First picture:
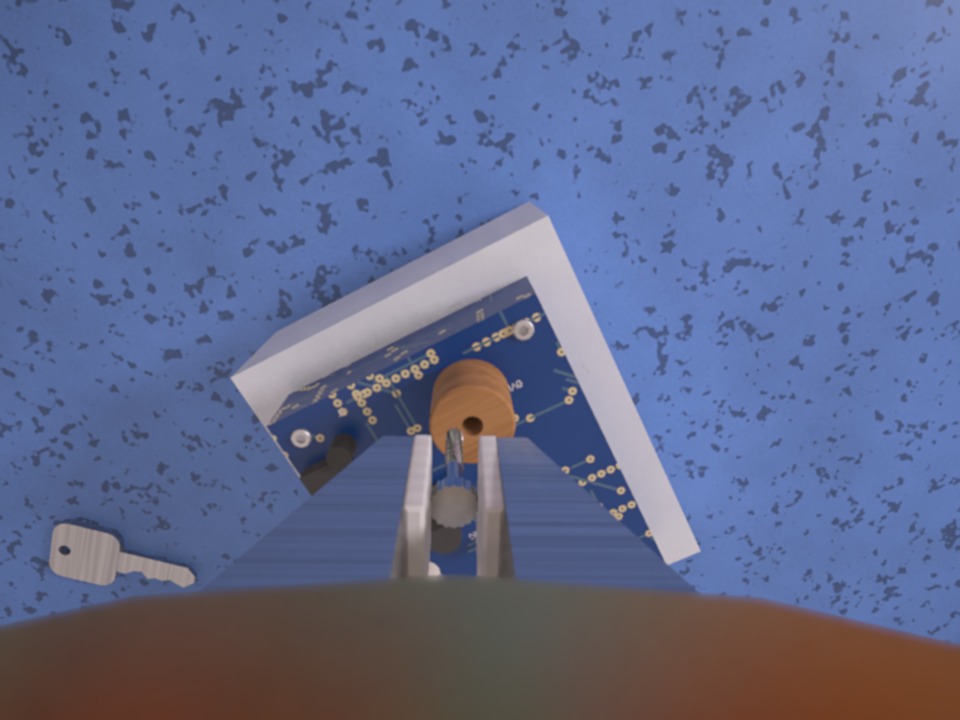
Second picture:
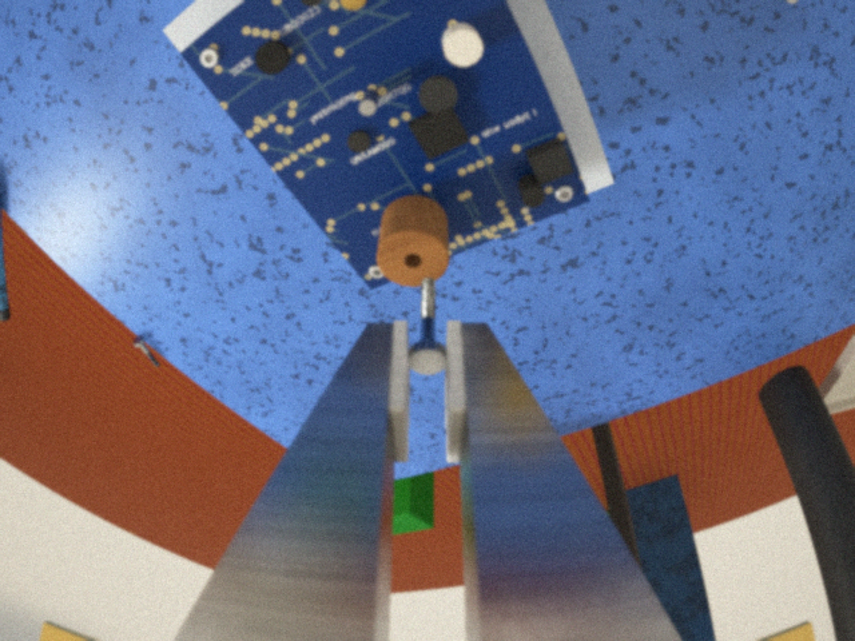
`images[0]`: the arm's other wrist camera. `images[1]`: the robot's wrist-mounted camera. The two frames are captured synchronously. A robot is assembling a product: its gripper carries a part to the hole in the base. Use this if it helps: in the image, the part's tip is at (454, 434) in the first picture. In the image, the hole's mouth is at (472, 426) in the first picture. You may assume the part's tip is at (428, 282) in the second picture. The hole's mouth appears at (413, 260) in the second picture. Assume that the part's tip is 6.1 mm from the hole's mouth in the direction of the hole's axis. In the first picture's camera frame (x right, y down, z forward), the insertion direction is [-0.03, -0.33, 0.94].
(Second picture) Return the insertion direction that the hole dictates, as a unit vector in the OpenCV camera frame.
[0.00, -0.71, 0.70]
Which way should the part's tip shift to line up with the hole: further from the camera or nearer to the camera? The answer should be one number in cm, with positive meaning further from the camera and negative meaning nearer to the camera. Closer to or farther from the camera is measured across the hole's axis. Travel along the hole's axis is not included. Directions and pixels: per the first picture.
0.1
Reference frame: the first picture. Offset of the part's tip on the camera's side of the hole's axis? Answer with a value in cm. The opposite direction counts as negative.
0.1
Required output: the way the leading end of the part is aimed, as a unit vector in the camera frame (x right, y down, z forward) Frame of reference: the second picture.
[0.01, -0.70, 0.71]
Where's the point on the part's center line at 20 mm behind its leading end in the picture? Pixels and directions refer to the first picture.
(454, 497)
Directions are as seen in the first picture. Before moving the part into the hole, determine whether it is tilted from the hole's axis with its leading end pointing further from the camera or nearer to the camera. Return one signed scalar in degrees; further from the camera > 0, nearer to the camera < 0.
-1
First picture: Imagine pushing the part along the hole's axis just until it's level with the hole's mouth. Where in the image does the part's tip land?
(454, 420)
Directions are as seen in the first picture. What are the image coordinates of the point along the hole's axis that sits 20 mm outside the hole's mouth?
(475, 480)
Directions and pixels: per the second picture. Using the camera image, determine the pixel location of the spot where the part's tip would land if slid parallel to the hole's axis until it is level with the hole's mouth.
(428, 264)
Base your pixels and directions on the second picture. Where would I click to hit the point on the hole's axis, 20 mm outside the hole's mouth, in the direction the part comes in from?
(410, 325)
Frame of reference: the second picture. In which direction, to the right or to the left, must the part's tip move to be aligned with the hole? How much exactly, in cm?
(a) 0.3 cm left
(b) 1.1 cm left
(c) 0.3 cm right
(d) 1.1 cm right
a
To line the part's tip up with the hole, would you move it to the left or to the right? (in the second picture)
left
